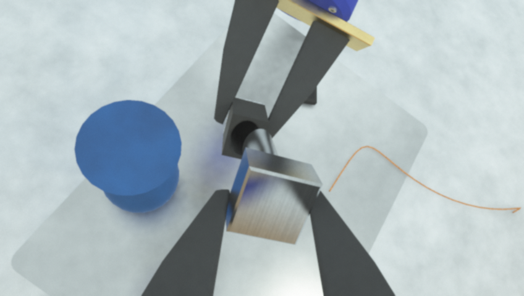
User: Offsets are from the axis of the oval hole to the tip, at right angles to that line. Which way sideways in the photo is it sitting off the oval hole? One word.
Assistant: right

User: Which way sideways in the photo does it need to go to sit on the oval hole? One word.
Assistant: left

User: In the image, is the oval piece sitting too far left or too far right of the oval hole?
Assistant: Right

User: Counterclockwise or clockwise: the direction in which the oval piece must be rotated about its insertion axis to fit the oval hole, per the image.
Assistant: counterclockwise

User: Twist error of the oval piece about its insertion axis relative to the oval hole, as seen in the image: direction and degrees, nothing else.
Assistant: clockwise 3°

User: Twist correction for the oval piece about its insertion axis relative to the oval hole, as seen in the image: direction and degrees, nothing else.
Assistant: counterclockwise 3°

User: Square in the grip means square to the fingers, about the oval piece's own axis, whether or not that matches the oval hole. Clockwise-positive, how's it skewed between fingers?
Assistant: +19°

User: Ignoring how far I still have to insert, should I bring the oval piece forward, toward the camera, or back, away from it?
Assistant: I should bring it forward.

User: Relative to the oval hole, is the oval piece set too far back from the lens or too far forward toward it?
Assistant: Too far back from the lens, 1.2 mm.

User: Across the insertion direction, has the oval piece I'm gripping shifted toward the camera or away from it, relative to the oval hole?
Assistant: It has shifted away from the camera.

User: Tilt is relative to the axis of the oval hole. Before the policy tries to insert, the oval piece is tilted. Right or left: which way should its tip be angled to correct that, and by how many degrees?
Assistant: Right, 3 degrees

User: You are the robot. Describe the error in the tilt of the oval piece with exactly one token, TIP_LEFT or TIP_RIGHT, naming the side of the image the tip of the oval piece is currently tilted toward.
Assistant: TIP_LEFT
